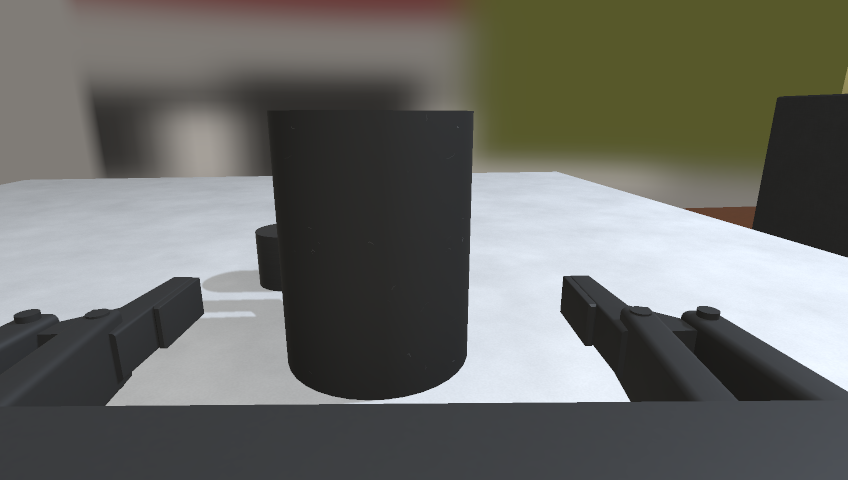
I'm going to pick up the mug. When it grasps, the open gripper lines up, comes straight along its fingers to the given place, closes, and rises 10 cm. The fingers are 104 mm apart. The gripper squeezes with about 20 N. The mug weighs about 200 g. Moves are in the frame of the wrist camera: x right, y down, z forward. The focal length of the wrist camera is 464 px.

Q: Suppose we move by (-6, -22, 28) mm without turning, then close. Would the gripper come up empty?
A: No

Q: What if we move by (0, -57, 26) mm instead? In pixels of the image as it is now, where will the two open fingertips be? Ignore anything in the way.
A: (238, 120) and (539, 120)

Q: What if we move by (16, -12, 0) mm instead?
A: (256, 255) and (614, 254)

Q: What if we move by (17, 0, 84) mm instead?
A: (323, 274) and (544, 273)

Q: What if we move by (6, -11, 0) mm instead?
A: (222, 257) and (581, 256)
